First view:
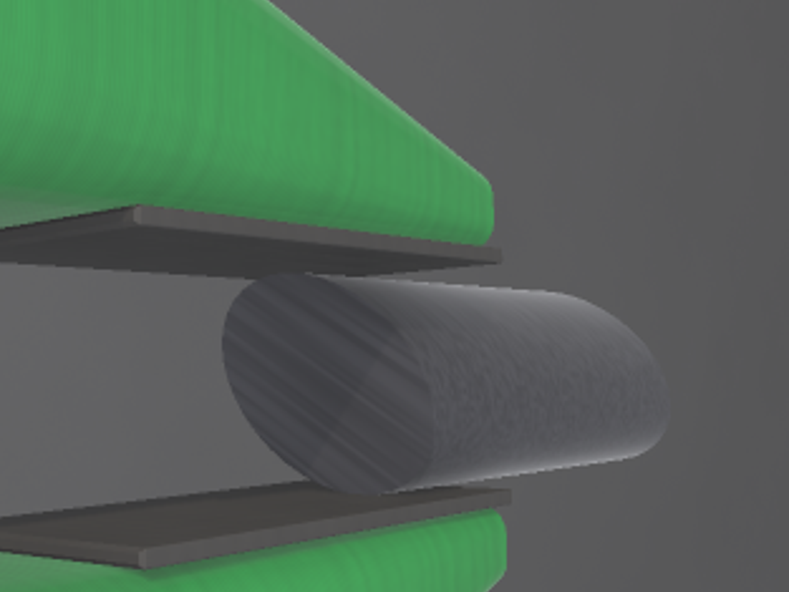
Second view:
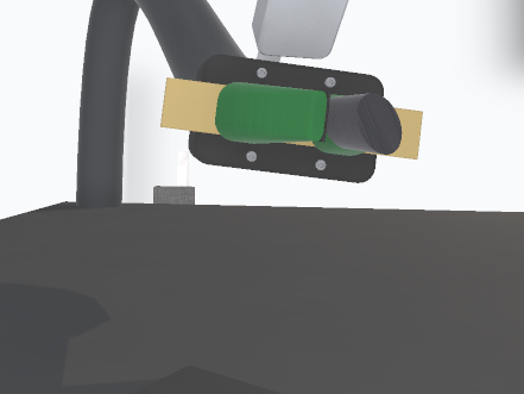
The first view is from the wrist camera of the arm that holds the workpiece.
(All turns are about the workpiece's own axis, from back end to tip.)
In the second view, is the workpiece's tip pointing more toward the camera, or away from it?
toward

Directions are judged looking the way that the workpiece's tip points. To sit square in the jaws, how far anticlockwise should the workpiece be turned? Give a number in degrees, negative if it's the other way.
+30
